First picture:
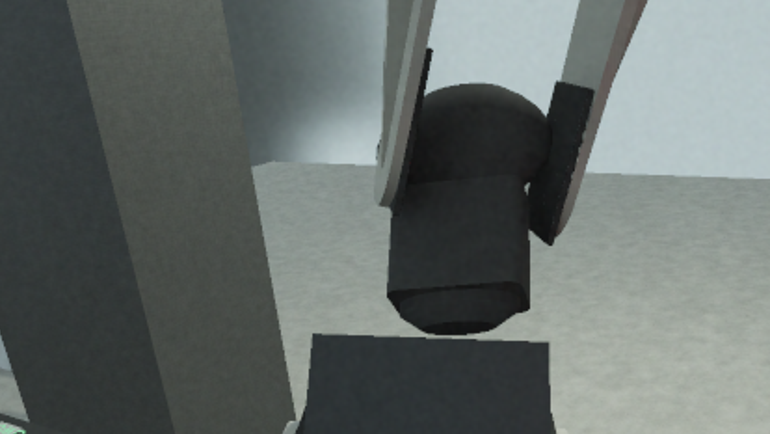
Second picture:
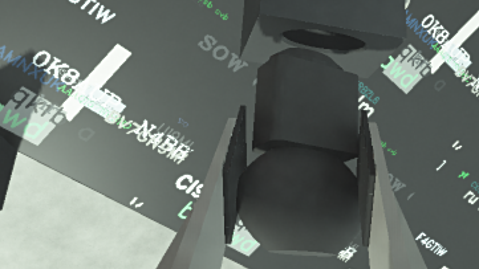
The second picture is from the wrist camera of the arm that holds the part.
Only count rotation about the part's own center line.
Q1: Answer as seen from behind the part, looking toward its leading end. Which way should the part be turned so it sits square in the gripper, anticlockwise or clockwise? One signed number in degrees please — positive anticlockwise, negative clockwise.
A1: 30
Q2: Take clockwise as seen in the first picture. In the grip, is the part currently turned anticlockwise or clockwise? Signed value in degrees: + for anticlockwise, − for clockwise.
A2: 30
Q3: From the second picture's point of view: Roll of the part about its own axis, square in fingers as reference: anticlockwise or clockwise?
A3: clockwise
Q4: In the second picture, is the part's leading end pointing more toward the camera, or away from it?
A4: away
